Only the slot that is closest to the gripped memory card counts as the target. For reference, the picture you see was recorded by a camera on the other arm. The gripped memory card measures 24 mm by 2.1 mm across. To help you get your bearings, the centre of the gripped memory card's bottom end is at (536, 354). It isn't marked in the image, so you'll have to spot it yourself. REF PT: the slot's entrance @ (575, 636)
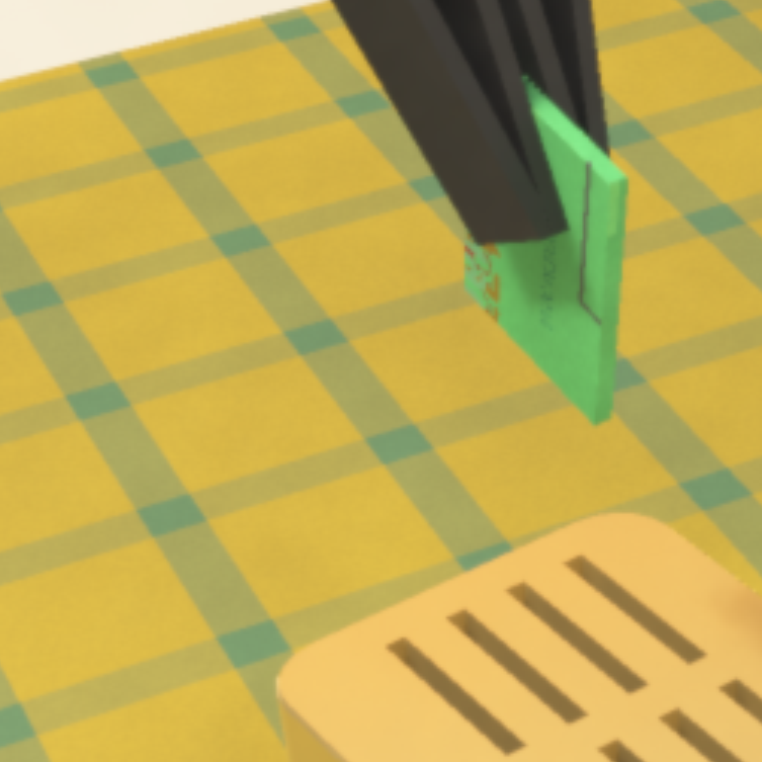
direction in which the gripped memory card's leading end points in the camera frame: [-0.12, 0.71, 0.70]
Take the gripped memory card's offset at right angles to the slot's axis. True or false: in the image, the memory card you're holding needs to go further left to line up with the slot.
False
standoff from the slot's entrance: 37.3 mm
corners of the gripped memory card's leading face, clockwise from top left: (464, 290), (481, 283), (611, 420), (594, 427)
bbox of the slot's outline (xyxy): [504, 581, 649, 694]
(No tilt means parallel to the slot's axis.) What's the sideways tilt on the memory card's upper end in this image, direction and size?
Right, 6.2°
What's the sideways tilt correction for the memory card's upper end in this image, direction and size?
Left, 6.2°
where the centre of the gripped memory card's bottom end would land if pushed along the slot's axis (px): (567, 640)
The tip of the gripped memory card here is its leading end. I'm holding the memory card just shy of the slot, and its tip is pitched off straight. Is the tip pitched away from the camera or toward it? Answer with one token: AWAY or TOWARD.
AWAY
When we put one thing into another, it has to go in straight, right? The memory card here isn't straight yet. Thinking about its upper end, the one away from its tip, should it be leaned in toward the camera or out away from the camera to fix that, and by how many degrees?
Out away from the camera, 11.5 degrees.
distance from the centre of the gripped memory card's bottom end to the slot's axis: 1.2 mm
